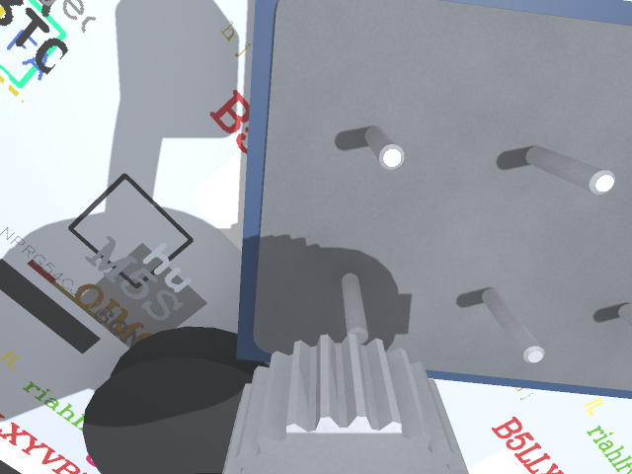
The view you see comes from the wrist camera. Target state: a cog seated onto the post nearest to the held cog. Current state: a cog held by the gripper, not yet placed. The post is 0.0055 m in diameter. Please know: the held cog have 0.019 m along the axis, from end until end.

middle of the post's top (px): [358, 338]
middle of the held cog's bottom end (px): [339, 417]
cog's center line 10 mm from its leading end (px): [342, 462]
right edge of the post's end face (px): [365, 337]
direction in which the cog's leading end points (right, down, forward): [0.01, -0.38, 0.92]
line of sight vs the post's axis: 36.7°
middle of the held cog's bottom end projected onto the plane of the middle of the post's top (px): [335, 340]
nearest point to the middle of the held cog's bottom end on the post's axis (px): [368, 415]
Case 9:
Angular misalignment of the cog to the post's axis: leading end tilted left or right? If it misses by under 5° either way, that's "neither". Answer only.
neither
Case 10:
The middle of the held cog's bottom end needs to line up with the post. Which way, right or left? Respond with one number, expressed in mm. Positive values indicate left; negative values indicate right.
-5.8
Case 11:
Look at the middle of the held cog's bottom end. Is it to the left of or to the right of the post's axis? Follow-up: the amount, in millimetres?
5.8 mm left
